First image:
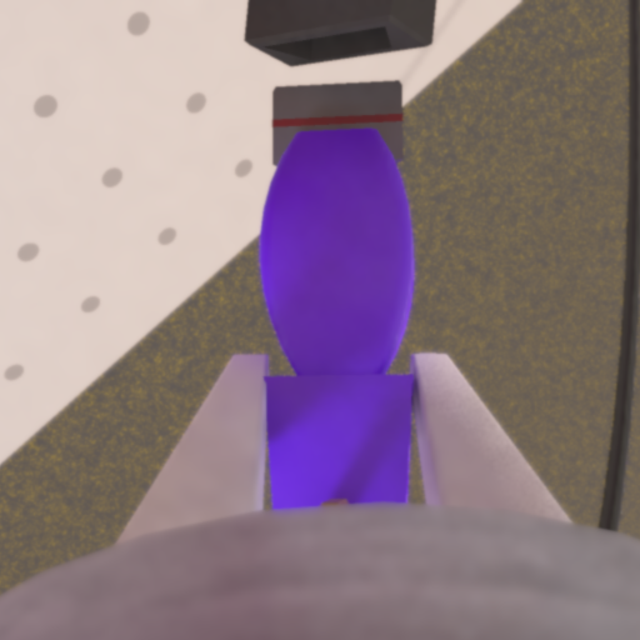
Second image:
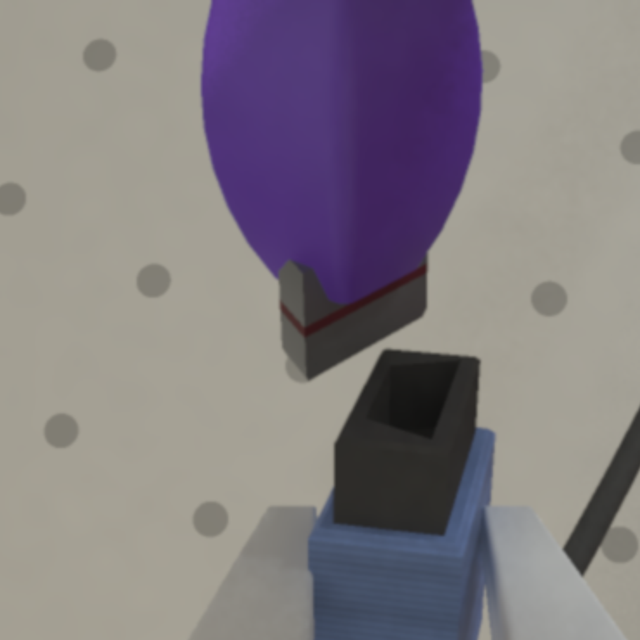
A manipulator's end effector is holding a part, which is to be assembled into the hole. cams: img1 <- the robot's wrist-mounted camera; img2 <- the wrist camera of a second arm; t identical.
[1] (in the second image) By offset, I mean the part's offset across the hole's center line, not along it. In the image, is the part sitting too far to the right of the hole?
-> No
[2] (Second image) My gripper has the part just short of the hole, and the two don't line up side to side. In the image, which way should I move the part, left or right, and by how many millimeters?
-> Right, 5.1 mm
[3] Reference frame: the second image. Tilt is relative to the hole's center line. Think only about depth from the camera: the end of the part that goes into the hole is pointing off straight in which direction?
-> Away from the camera
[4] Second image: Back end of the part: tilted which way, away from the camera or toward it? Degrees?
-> Toward the camera, 7.1°
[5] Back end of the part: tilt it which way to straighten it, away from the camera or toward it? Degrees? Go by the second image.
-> Away from the camera, 7.1°
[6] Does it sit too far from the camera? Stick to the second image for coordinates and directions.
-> Yes.
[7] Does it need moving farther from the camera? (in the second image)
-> No.
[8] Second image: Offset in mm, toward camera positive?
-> -4.3 mm
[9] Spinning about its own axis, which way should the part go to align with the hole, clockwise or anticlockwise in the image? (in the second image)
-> It should go anticlockwise.
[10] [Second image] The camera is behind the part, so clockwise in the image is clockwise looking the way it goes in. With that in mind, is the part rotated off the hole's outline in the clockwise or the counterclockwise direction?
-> It's rotated off in the clockwise direction.
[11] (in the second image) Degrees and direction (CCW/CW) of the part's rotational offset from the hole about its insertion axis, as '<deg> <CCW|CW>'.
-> 29.4 CW
